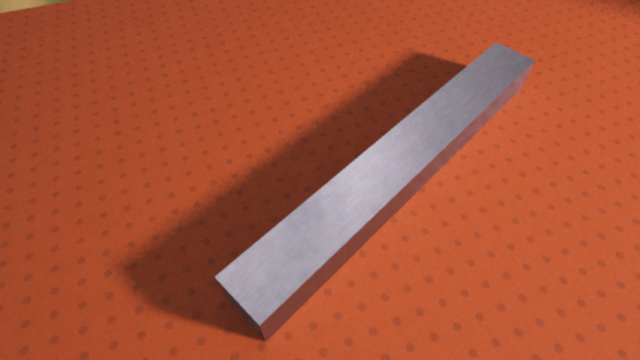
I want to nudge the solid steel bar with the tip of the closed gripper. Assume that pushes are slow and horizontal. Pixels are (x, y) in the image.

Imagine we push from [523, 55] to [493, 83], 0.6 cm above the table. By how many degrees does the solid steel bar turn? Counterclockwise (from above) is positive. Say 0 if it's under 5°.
0
